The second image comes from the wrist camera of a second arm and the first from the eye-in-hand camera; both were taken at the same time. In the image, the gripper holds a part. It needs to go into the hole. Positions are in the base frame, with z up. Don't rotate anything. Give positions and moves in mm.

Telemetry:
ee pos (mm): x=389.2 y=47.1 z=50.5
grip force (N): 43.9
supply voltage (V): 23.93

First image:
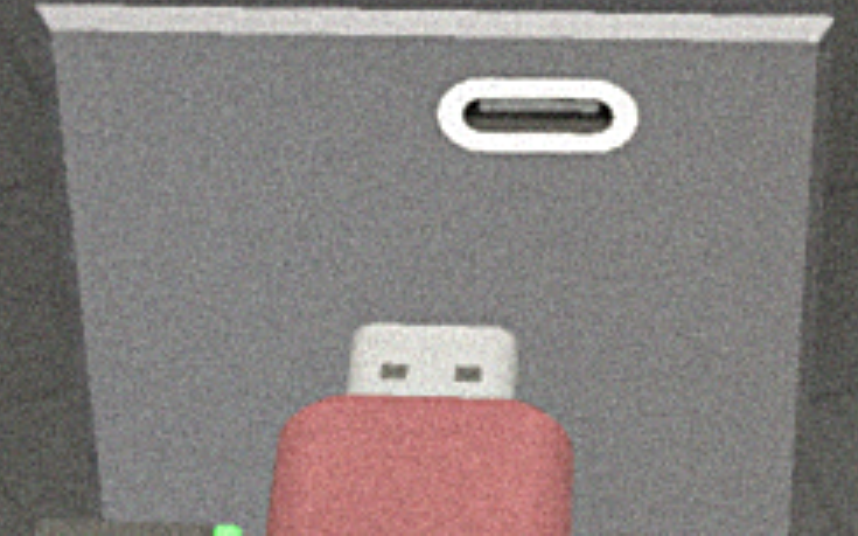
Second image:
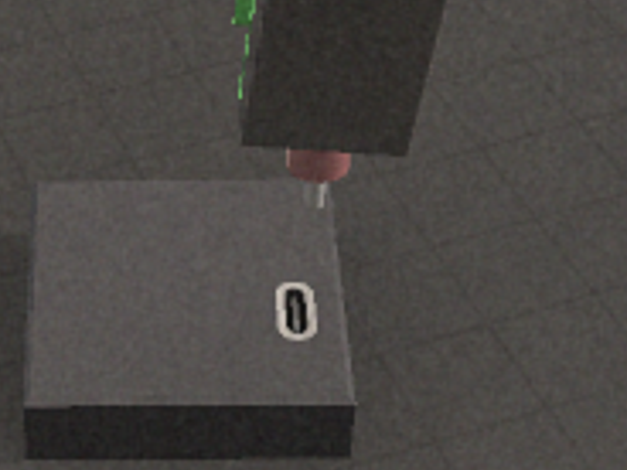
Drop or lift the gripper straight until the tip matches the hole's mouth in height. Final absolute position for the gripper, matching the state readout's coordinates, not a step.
x=389.2 y=47.1 z=32.3
